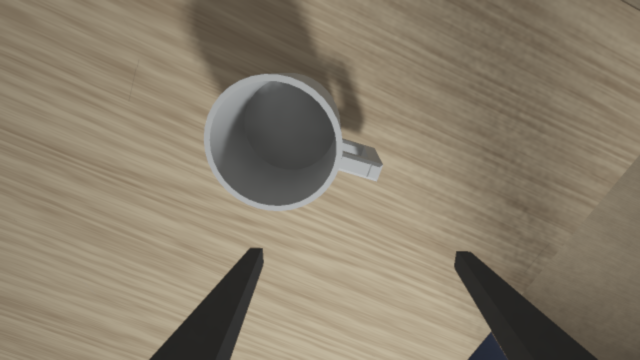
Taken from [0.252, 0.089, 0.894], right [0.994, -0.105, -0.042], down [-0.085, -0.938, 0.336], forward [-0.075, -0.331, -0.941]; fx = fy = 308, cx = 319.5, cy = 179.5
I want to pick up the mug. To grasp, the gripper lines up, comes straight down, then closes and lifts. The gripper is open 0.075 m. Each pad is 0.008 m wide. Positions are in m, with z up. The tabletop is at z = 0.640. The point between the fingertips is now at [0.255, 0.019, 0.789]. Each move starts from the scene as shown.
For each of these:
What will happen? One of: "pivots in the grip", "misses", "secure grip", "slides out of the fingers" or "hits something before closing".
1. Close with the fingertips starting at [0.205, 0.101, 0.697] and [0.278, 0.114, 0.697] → misses
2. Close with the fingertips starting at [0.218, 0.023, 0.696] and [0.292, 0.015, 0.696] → secure grip
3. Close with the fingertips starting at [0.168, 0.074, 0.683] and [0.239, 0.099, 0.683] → slides out of the fingers
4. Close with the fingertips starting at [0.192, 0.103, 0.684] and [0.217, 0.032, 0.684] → secure grip
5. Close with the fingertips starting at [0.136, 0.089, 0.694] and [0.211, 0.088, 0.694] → hits something before closing
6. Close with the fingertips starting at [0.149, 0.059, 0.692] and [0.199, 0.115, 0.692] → misses
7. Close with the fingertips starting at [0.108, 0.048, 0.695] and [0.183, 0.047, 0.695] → secure grip
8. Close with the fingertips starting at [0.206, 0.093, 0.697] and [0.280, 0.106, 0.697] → hits something before closing
